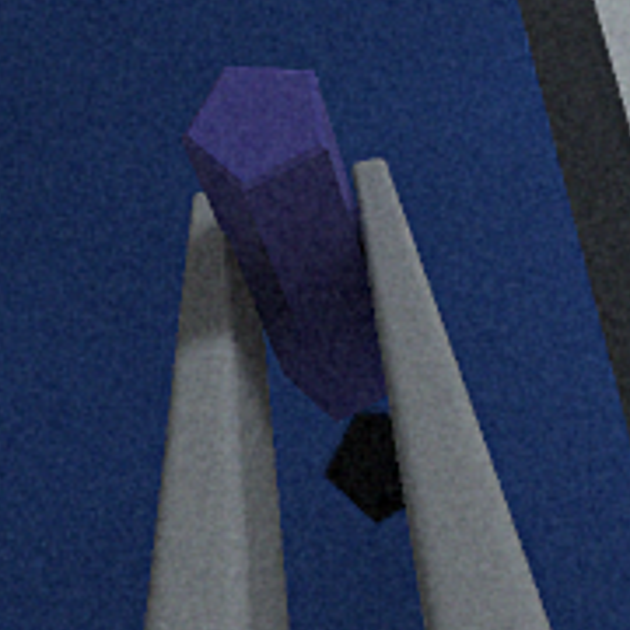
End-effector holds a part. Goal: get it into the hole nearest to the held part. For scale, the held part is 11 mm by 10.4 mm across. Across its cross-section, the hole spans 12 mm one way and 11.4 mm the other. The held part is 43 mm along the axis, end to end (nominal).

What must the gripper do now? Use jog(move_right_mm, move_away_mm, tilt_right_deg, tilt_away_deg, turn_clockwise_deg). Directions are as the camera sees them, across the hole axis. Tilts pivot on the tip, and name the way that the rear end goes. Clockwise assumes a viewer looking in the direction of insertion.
jog(0.0, 0.0, 0, 0, 0)
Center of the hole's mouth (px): (384, 460)
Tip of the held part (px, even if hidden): (347, 364)
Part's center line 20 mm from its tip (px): (310, 264)
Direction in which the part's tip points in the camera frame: [0.23, 0.55, 0.80]
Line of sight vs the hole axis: 22°
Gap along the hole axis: 23.6 mm
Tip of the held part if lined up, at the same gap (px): (346, 364)
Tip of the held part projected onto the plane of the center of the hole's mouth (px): (384, 460)
